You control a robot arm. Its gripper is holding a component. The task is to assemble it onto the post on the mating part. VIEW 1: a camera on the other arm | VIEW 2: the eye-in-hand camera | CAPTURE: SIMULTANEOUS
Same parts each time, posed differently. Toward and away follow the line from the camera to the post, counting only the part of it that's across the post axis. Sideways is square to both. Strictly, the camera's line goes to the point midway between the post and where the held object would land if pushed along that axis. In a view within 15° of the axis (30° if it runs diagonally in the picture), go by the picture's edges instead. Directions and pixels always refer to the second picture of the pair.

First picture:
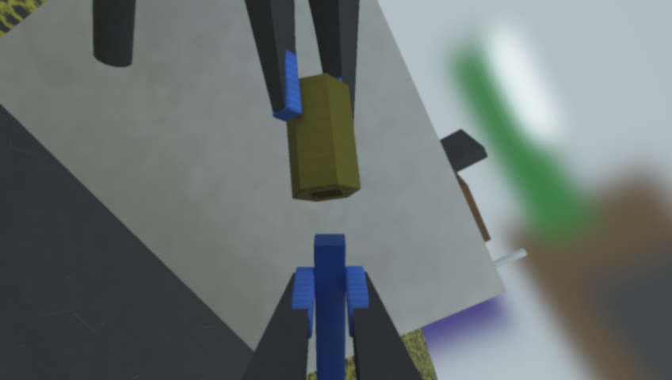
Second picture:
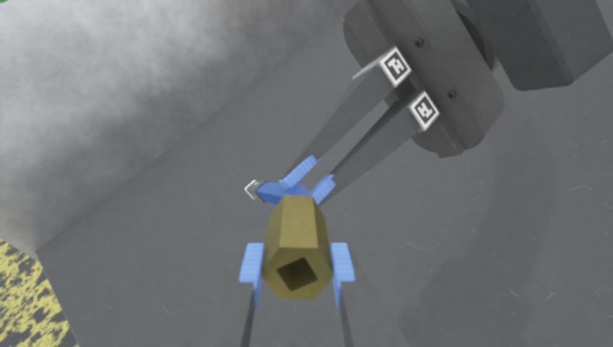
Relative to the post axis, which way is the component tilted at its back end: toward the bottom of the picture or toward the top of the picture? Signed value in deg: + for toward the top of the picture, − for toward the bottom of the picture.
-26

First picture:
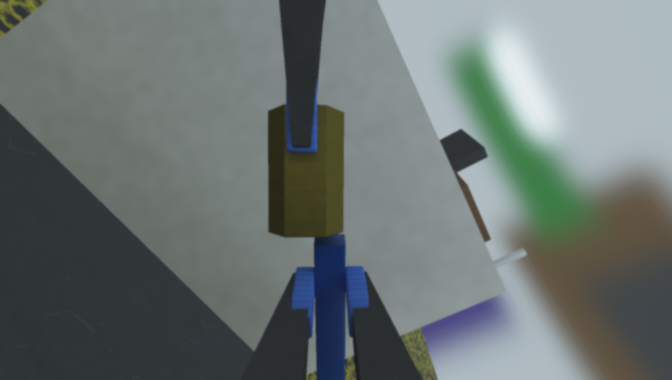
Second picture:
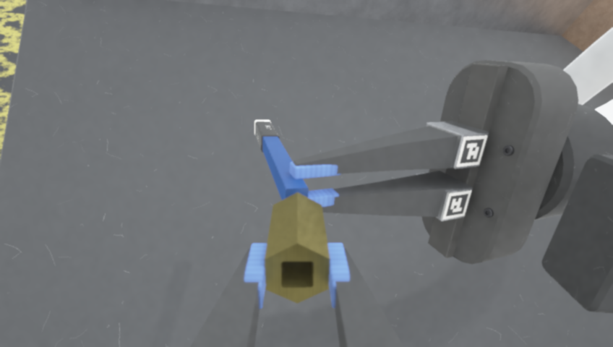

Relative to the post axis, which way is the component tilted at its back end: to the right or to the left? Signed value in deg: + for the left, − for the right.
+11

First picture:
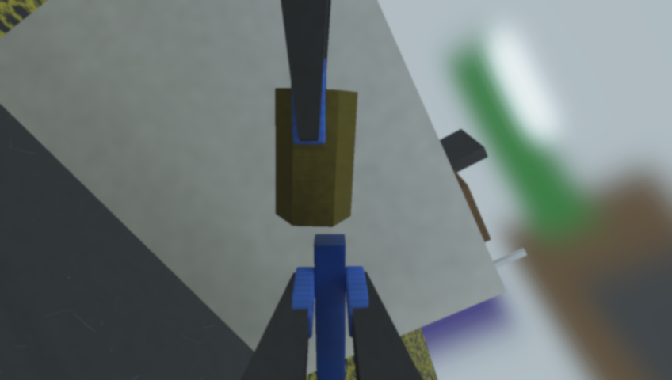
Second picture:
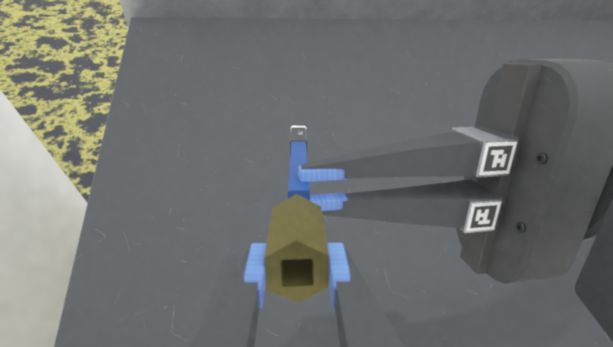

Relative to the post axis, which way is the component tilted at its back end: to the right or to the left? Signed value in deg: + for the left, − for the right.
0

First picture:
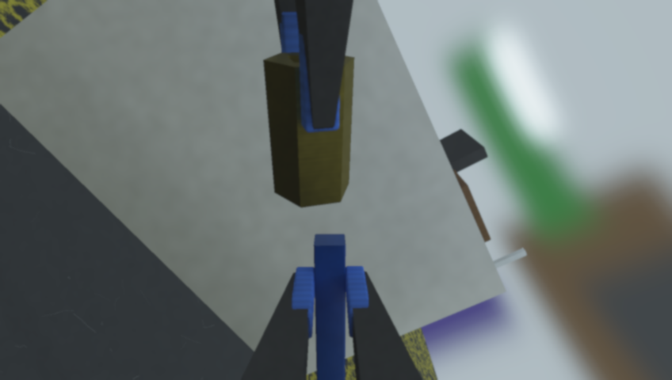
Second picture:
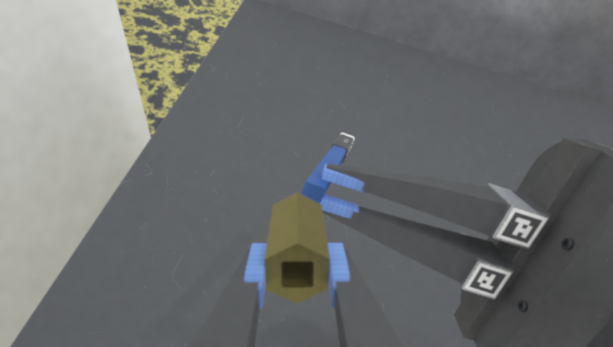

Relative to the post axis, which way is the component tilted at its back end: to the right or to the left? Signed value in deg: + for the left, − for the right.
-15

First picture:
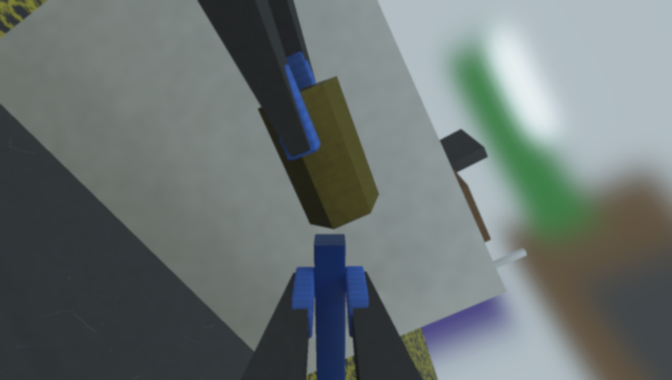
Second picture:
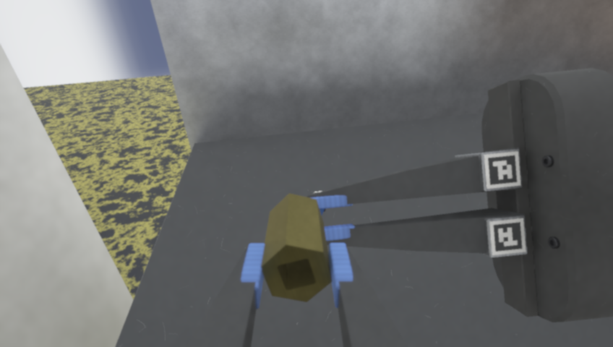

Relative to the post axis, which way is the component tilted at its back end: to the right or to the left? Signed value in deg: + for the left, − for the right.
-8
